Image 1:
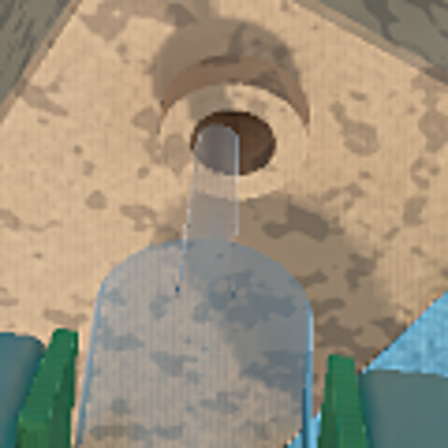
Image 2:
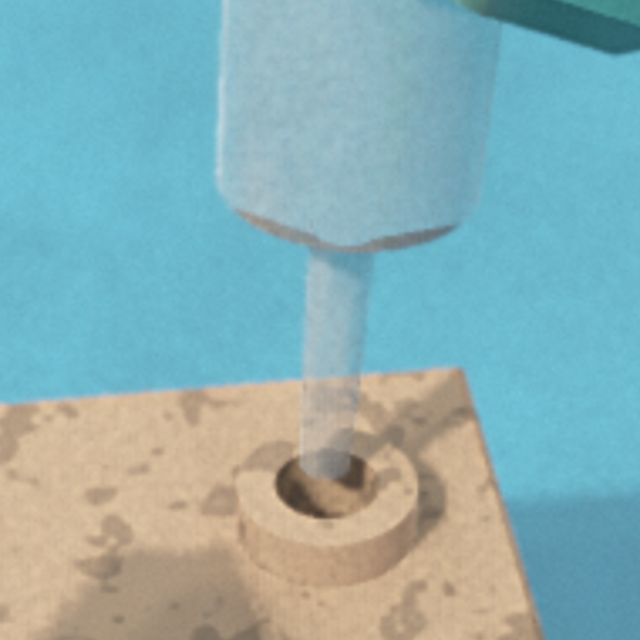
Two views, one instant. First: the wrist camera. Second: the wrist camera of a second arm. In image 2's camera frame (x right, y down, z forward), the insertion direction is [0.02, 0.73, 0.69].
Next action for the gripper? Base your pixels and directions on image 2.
Swing the grasped component's rear end 3° to the left, pivoting on its tip. Move the grasped component 1 mm toward the viewer. Then push it straight in.
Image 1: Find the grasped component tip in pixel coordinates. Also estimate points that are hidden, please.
(218, 141)
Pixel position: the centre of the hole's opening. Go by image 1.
(233, 143)
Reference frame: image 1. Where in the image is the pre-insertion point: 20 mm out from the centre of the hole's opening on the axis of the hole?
(214, 342)
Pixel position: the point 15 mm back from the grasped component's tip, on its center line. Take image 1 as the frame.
(206, 276)
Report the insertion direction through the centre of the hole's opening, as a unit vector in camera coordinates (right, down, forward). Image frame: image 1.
[0.09, -0.75, 0.65]
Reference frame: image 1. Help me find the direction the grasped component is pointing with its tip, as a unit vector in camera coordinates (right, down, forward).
[0.08, -0.71, 0.70]
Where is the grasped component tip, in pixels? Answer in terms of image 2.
(324, 463)
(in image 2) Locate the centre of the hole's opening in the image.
(327, 484)
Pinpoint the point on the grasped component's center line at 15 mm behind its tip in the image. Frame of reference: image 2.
(342, 251)
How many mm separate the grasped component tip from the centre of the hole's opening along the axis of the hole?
1 mm
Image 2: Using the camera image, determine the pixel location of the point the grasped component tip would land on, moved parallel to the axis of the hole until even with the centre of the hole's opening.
(324, 470)
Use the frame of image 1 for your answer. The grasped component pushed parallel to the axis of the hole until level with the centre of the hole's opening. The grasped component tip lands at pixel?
(218, 136)
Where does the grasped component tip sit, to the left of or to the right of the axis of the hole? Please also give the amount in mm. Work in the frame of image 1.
1 mm left
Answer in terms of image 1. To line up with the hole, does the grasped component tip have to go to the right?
Yes
